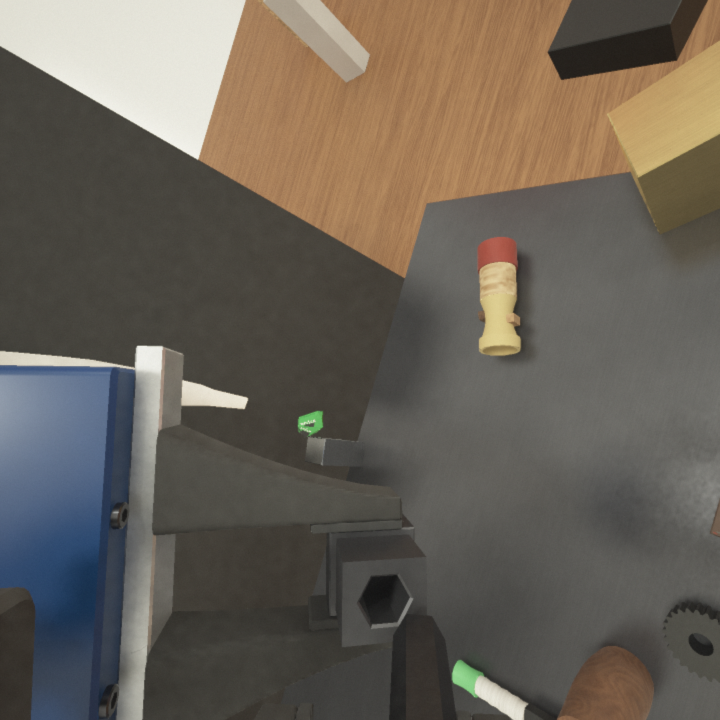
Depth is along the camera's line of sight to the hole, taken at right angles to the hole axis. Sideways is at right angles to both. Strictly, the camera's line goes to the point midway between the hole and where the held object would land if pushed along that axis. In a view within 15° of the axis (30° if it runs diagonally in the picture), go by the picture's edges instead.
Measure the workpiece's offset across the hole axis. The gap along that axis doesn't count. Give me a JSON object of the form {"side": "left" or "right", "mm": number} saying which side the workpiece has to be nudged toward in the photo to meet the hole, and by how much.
{"side": "left", "mm": 3.1}

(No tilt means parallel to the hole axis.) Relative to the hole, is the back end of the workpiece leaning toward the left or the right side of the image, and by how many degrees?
Toward the left side, 16 degrees

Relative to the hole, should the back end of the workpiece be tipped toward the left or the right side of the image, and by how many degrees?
Toward the right side, 16 degrees

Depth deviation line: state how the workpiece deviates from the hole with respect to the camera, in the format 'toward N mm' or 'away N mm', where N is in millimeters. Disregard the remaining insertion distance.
away 7.2 mm

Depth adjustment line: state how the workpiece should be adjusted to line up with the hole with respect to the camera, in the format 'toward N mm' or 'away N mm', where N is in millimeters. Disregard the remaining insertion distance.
toward 7.2 mm

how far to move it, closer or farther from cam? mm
closer, 7.2 mm
